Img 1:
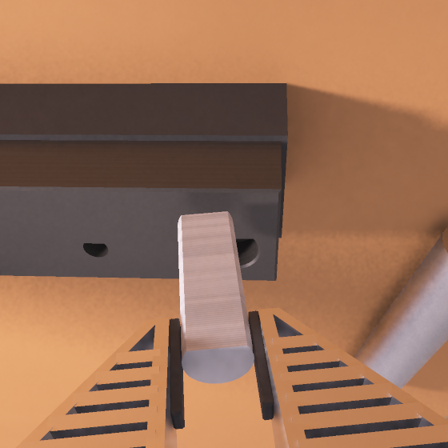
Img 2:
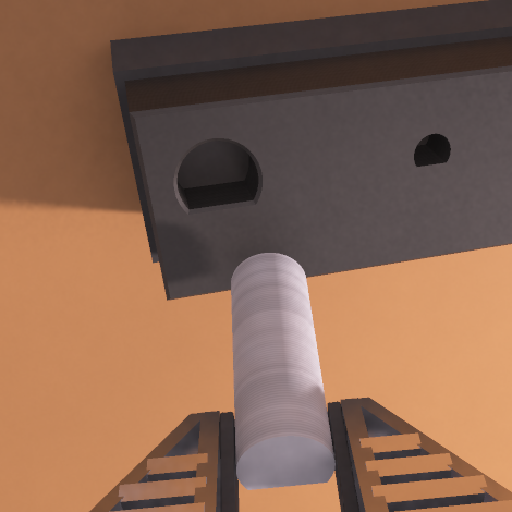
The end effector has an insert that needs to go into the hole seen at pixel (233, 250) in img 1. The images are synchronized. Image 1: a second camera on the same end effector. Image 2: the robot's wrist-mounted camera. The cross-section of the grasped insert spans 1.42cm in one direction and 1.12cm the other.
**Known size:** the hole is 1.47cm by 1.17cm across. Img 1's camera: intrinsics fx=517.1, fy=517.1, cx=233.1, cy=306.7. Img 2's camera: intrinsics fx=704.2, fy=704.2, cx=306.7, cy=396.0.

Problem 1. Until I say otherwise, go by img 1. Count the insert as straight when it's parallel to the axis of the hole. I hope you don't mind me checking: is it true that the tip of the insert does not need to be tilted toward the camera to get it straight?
No
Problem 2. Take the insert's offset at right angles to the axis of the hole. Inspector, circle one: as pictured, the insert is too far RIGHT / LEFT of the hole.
Left
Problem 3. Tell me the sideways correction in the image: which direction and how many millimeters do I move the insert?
Right, 8.0 mm
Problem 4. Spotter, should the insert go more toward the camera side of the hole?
No
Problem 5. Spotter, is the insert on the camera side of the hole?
Yes
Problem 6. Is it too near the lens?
Yes
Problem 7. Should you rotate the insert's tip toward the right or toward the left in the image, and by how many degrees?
Toward the right, 7.5°
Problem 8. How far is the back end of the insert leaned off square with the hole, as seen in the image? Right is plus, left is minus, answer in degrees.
7.5°
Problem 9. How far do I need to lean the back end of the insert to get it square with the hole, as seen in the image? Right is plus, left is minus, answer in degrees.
-7.5°
